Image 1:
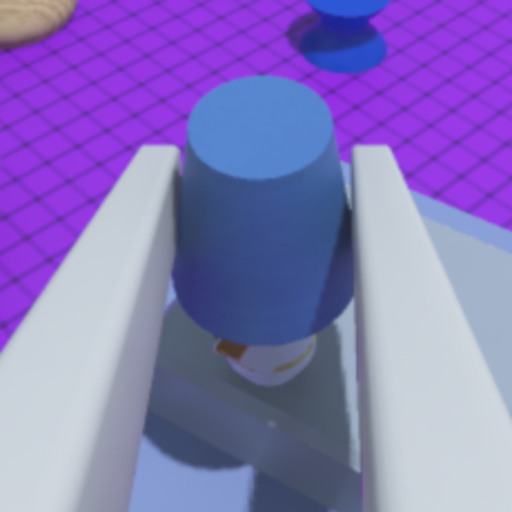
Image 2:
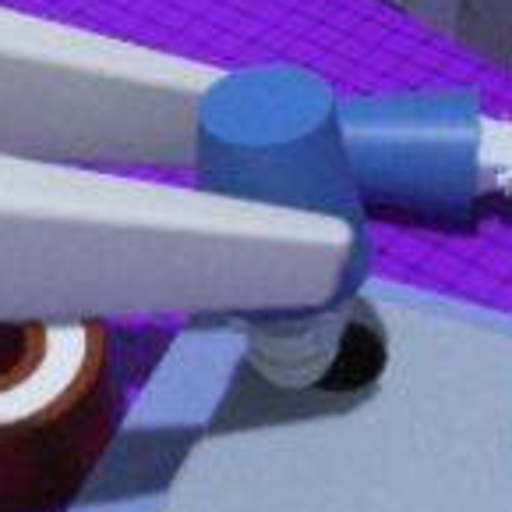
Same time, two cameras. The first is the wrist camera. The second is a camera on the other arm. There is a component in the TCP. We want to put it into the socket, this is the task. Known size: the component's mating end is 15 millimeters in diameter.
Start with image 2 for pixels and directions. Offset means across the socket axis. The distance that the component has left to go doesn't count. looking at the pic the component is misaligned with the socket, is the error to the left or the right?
to the left
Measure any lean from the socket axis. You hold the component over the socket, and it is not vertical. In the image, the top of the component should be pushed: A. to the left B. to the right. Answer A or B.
B
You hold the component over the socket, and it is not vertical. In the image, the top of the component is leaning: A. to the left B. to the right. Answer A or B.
A
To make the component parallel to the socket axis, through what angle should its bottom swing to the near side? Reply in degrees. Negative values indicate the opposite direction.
-2
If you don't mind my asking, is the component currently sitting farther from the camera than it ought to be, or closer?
closer
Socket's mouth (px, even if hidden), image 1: (262, 323)
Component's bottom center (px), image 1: (270, 357)
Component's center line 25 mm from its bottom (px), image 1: (266, 260)
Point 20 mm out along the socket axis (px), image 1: (263, 239)
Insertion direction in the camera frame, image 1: [-0.04, 0.82, 0.57]
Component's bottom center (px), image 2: (294, 364)
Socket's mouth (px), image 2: (338, 354)
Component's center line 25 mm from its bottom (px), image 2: (281, 252)
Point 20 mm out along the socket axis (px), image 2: (341, 268)
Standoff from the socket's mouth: 0.6 mm
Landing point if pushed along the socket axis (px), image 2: (294, 366)
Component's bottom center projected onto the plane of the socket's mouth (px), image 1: (270, 360)
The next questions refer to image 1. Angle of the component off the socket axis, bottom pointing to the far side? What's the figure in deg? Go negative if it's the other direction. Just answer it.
5
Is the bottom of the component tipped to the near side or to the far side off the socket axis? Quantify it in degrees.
5° to the far side
